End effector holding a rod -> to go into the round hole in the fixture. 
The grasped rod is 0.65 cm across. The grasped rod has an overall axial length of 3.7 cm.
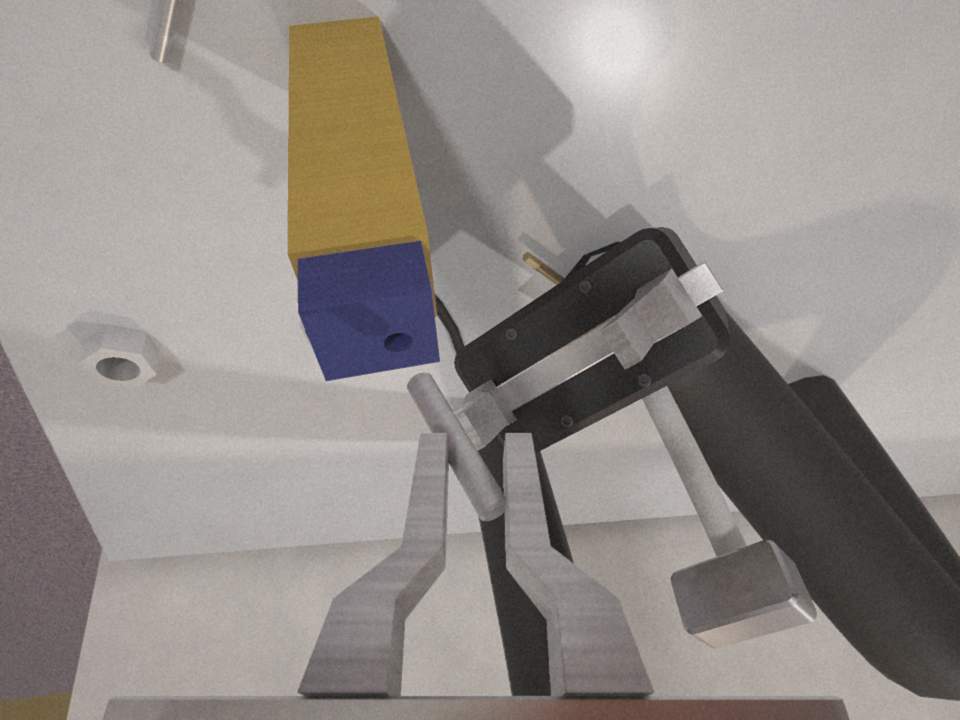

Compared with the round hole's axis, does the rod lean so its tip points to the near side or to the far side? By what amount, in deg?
1 degree to the far side

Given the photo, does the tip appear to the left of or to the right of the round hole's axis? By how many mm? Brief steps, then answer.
Tip at [418, 380], round hole at [398, 342]
Gap along the axis ≈ 12.4 mm
Pushed straight in, it lands at [411, 340]
Its miss has a component of 13.7 px right
Scale that way ≈ 4.08 px/mm
Offset = 13.7 / 4.08 = 3.4 mm
So: 3.4 mm right

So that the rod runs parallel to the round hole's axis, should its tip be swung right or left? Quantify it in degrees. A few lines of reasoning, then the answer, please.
Tip at [418, 380]
30 mm back along its center line: [478, 484]
If it were straight, that would be at [438, 498]
The difference has a component of 42.3 px right
At about 4.93 px/mm, that's 42.3 / 4.93 = 8.6 mm
Its tail end leans asin(8.6 / 30) = 17° that way, so its tip points left
So: 17 degrees right

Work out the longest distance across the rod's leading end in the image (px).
22

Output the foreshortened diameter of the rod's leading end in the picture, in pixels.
13

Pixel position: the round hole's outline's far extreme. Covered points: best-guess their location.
[399, 351]

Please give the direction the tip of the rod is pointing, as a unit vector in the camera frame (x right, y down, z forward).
[-0.47, -0.69, 0.56]
